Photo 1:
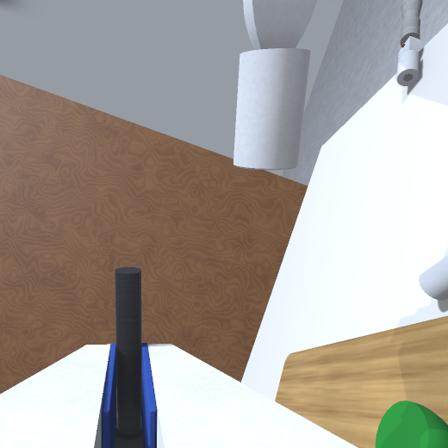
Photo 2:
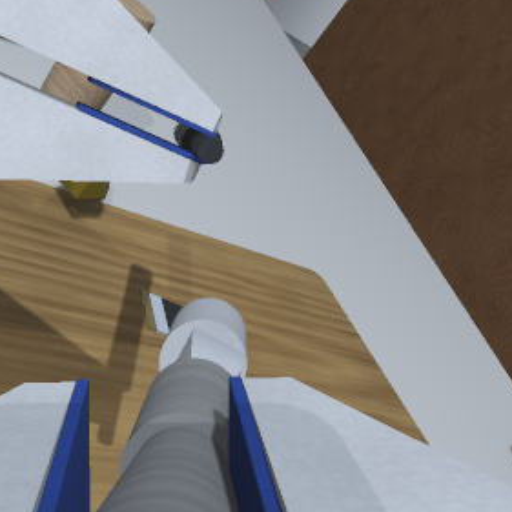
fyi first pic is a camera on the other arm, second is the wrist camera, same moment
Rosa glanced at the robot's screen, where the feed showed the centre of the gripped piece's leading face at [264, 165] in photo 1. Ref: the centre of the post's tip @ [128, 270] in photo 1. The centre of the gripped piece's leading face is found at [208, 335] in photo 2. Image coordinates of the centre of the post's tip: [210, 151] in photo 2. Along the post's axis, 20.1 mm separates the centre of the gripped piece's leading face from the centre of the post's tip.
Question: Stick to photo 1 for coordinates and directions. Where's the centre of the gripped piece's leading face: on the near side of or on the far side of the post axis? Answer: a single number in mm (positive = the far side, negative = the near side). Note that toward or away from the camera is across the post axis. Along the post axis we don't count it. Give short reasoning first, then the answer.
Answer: Leading end at [264, 165], post at [128, 270]
Gap along the axis ≈ 20.1 mm
Pushed straight on, it lands at [258, 255]
Its miss has a component of 18.7 px to the far side
Scale that way ≈ 1.11 px/mm
Offset = 18.7 / 1.11 = 16.8 mm
Final answer: 16.8
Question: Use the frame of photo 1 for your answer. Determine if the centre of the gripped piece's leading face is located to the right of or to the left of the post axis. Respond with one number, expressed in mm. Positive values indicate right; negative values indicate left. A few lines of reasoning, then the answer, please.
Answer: Leading end at [264, 165], post at [128, 270]
Gap along the axis ≈ 20.1 mm
Pushed straight on, it lands at [258, 255]
Its miss has a component of 129.4 px right
Scale that way ≈ 4.71 px/mm
Offset = 129.4 / 4.71 = 27.5 mm
Final answer: 27.5
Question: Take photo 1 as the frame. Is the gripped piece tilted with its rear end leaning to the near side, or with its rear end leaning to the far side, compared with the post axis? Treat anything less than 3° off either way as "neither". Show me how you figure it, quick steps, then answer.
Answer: Leading end at [264, 165]
20 mm back along its center line: [273, 64]
If it were straight, that would be at [271, 66]
The difference has a component of 3.3 px to the near side
At about 1.4 px/mm, that's 3.3 / 1.4 = 2.4 mm
Its rear end leans asin(2.4 / 20) = 7° that way, so its leading end points to the far side
Final answer: Near side
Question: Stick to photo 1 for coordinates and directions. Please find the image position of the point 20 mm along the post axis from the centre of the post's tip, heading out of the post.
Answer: [127, 166]
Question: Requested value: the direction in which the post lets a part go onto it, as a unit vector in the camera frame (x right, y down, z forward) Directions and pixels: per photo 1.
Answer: [0.00, 0.97, 0.23]
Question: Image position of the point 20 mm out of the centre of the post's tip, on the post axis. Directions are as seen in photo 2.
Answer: [217, 156]
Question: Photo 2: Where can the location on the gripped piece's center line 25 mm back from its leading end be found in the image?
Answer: [202, 367]
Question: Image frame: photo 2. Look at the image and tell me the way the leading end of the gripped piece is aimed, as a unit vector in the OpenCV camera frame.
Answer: [0.03, -0.01, 1.00]
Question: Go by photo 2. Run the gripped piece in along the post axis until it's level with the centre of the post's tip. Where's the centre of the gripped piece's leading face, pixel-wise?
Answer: [202, 309]
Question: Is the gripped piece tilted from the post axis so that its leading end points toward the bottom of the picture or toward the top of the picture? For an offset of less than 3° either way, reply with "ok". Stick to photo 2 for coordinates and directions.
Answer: Down
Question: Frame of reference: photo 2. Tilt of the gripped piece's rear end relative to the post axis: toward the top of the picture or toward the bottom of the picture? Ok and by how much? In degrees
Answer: 4° up
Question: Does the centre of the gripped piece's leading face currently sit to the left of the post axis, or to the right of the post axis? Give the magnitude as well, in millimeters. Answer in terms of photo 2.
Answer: 1.6 mm left
